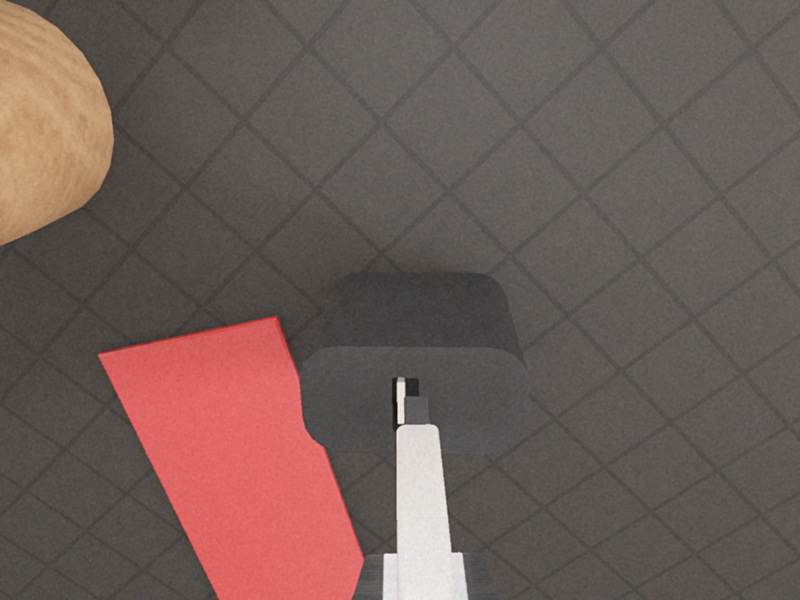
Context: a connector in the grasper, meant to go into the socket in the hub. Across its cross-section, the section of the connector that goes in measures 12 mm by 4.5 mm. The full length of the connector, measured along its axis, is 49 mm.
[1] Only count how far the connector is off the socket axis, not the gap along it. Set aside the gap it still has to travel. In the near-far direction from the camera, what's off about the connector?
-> It's too far from the camera.
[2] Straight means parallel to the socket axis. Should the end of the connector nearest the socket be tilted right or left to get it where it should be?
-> right
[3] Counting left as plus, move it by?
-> 2.1 mm
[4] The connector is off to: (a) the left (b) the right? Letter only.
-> b
